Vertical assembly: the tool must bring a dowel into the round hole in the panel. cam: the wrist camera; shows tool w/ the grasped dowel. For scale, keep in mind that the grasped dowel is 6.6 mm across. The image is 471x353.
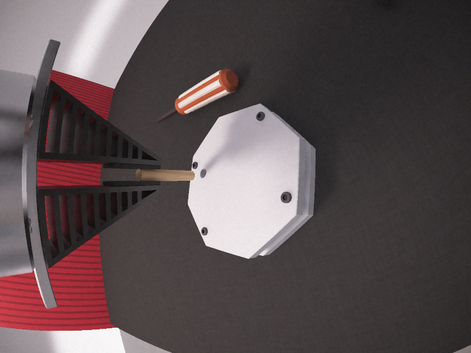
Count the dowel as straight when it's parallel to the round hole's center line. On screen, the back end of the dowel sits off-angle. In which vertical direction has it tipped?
Down
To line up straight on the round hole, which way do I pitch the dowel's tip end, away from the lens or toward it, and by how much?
Toward the lens, 15.0°
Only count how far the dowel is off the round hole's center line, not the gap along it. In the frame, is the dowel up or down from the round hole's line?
It's down from the line in the frame.
